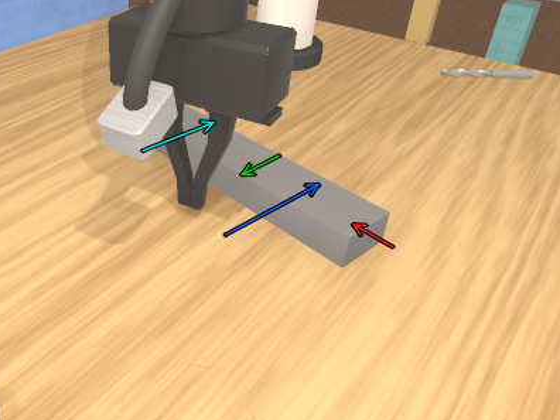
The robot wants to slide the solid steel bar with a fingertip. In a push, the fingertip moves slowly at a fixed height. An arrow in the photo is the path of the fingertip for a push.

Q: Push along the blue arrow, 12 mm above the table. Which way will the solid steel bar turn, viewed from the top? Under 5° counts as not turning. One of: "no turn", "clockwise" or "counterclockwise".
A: counterclockwise
